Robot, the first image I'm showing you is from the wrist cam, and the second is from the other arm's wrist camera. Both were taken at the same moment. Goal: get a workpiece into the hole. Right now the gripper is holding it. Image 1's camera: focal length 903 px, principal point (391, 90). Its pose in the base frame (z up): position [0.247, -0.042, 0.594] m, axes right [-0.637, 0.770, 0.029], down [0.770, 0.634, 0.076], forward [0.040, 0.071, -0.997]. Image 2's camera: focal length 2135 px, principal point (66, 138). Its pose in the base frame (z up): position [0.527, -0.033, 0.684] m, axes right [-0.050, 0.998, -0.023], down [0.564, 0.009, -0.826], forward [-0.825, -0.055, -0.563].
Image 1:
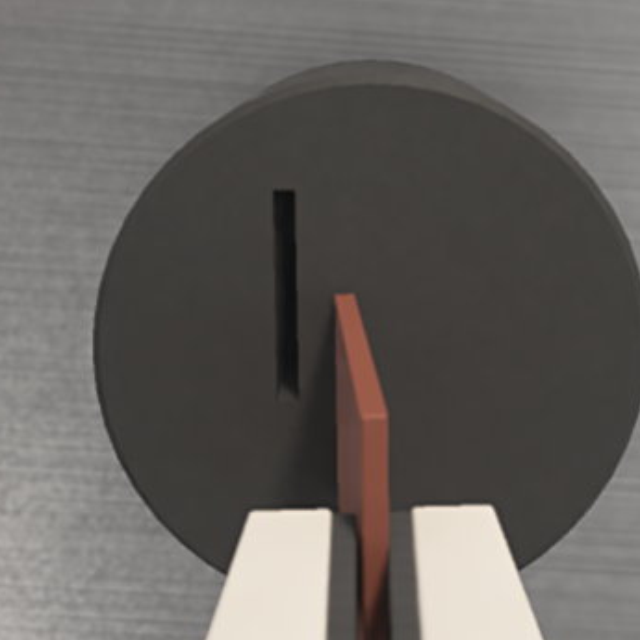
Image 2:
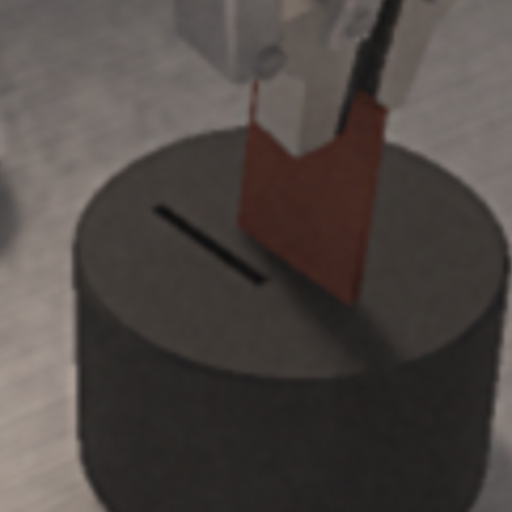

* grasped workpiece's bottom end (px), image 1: (345, 396)
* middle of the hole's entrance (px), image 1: (286, 296)
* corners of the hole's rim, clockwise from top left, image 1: (272, 189), (295, 189), (299, 400), (276, 401)
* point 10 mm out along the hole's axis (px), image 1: (277, 325)
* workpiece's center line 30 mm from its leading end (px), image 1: (373, 547)
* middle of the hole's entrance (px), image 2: (208, 243)
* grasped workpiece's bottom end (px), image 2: (296, 263)
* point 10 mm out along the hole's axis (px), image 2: (209, 189)
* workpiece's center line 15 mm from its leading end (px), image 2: (308, 176)
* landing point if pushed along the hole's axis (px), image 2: (296, 264)
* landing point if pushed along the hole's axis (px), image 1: (345, 396)

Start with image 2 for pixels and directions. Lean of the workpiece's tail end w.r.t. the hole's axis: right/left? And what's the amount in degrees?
right, 4°

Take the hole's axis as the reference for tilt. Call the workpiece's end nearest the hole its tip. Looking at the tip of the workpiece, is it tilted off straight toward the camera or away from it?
Toward

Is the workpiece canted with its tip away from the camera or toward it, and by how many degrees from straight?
Tip toward the camera, 4°

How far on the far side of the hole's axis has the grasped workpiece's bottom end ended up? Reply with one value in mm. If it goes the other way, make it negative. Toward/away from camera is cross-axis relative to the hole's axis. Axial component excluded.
-4
